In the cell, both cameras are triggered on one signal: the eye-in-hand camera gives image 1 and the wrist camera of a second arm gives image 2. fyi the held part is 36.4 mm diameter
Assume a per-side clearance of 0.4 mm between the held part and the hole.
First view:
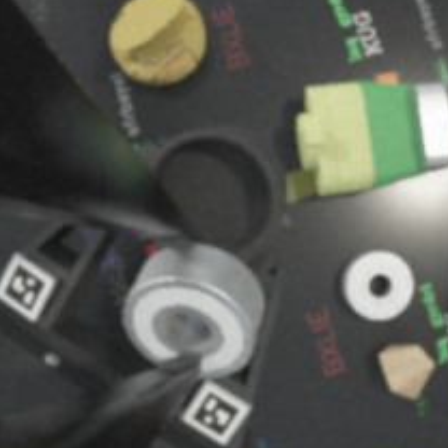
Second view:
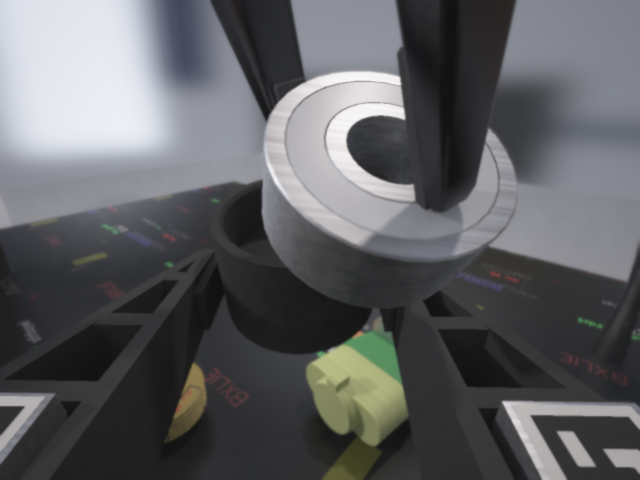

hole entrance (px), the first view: (207, 201)
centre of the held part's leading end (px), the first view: (200, 296)
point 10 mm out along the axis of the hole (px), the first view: (200, 206)
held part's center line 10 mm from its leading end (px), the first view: (191, 320)
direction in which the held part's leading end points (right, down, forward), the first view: [0.14, -0.62, 0.77]
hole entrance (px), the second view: (298, 211)
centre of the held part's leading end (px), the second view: (365, 211)
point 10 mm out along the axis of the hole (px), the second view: (296, 174)
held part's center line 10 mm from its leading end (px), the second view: (383, 171)
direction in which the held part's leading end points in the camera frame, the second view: [-0.14, 0.53, 0.84]
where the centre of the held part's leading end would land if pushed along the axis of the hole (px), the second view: (360, 267)
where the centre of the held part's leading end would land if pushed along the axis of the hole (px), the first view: (210, 283)
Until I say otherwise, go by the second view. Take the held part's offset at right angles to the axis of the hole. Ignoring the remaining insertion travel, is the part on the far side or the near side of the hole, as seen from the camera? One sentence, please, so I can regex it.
It is on the near side.
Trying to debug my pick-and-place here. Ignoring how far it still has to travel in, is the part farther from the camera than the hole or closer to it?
Closer
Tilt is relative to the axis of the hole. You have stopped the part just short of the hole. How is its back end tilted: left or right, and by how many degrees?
Right, 9°
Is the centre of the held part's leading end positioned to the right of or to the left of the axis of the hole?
right
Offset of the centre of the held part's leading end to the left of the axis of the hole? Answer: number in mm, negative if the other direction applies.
-14.0
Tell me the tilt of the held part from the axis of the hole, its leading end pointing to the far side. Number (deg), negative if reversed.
21
